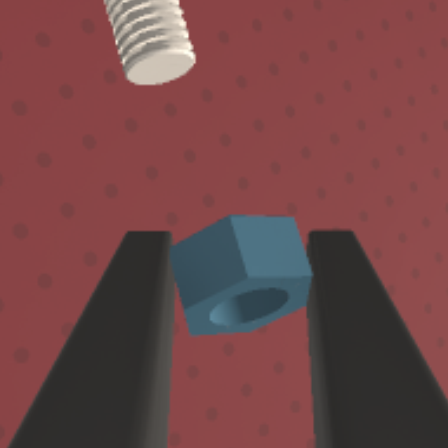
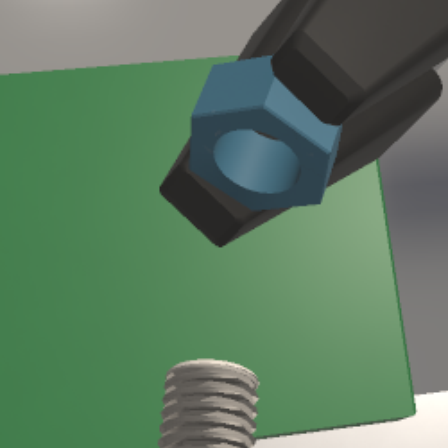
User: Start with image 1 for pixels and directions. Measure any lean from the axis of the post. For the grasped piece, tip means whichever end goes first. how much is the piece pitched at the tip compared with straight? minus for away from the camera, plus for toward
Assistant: -15°
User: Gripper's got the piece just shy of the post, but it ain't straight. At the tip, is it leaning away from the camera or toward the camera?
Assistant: Away
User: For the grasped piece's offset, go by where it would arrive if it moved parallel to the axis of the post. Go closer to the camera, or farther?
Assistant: Farther.
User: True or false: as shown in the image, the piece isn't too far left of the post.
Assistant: True
